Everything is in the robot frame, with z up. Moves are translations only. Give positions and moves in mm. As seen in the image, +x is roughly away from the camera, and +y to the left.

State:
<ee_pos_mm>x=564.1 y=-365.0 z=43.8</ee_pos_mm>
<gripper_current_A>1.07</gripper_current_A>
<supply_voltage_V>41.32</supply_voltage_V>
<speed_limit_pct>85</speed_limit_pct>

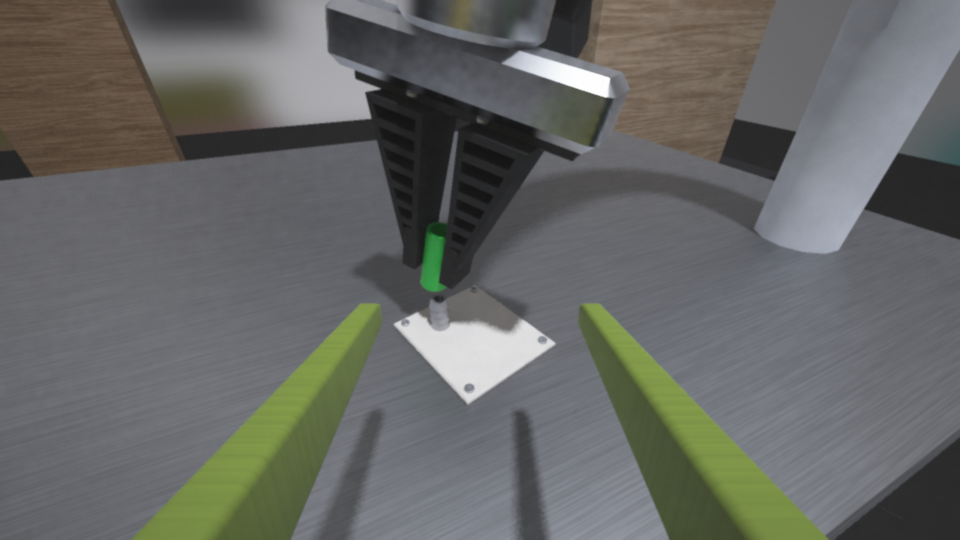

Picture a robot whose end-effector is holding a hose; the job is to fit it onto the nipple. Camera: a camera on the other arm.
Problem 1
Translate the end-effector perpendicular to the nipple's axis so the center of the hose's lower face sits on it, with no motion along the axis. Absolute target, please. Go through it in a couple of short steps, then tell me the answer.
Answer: Now at x=564.1 y=-365.0 z=43.8
Move by x=-4.9 y=-2.5 z=0.0
x: 564.1 - 4.9 = 559.2
y: -365.0 - 2.5 = -367.5
z: 43.8 + 0.0 = 43.8
Answer: x=559.2 y=-367.5 z=43.8
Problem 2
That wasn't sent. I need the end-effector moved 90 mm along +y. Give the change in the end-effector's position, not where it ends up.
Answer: x=0.0 y=90.0 z=0.0
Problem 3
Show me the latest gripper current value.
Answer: 1.07 A
